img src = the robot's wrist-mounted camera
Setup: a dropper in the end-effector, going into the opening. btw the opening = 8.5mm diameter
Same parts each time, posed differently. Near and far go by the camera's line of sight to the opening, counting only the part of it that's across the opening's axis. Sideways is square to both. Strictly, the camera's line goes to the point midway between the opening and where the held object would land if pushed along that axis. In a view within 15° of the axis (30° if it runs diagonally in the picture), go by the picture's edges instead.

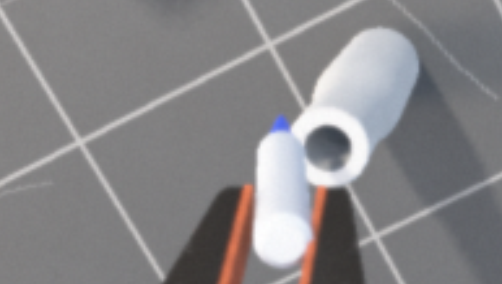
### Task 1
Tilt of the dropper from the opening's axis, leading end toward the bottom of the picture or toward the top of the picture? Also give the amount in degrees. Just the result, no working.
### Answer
Up, 2°
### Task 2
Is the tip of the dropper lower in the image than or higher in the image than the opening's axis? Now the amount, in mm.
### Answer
Higher, 7 mm

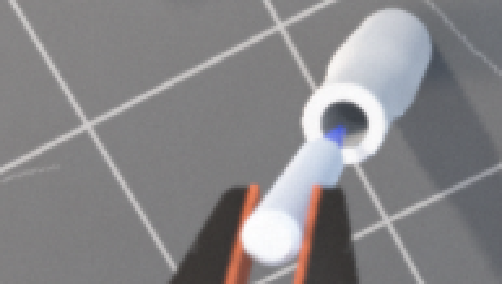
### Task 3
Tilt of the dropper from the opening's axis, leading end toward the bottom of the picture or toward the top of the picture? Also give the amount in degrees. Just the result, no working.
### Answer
0°
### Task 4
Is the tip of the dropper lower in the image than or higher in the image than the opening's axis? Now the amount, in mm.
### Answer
0 mm

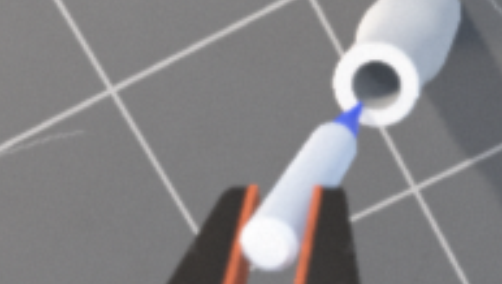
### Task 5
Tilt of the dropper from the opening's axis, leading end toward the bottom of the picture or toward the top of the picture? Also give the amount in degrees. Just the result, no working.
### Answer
Up, 4°
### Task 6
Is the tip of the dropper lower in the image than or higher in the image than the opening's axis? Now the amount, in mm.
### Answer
Lower, 3 mm

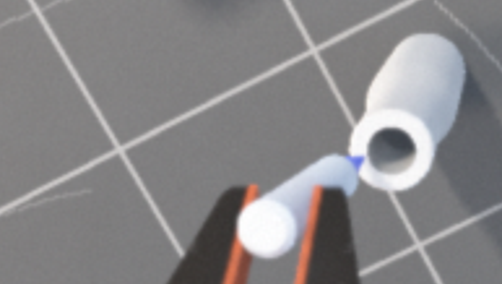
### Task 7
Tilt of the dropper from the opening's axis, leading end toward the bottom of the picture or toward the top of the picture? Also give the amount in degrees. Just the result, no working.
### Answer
Down, 4°
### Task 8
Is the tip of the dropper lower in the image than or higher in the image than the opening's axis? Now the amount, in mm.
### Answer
Lower, 1 mm

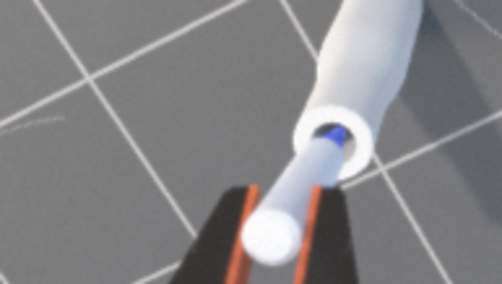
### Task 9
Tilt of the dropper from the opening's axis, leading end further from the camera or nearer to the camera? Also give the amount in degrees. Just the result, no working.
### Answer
Further, 9°
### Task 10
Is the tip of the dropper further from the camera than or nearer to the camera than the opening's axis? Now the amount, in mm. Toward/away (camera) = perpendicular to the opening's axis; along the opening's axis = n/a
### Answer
Nearer, 8 mm

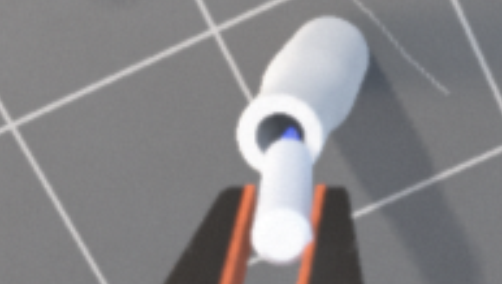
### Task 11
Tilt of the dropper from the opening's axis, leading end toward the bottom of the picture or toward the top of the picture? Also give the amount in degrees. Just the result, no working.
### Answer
0°
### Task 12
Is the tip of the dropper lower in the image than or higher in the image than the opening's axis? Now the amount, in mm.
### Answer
Higher, 1 mm

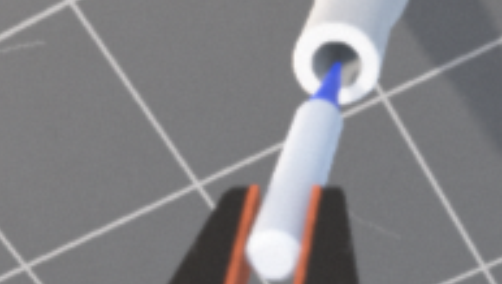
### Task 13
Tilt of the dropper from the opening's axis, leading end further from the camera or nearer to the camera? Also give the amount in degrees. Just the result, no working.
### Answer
0°
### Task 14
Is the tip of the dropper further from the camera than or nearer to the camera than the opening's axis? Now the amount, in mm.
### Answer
0 mm

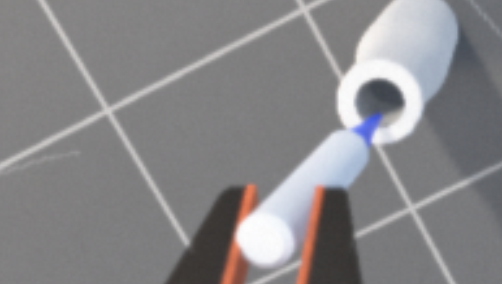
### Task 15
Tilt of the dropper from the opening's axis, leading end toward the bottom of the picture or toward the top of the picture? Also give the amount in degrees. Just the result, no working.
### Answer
Up, 2°
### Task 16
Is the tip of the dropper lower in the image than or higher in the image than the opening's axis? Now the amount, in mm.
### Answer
Lower, 2 mm
